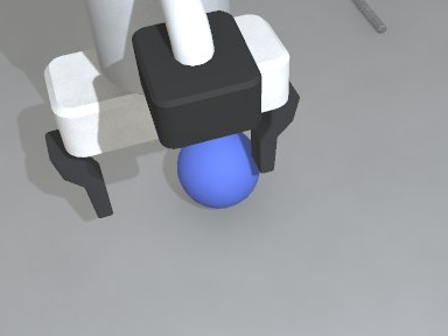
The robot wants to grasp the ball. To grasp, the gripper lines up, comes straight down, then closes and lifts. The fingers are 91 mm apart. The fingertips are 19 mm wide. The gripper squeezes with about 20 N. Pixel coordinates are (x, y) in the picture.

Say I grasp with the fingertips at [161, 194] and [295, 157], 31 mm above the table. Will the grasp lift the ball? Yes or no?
Yes
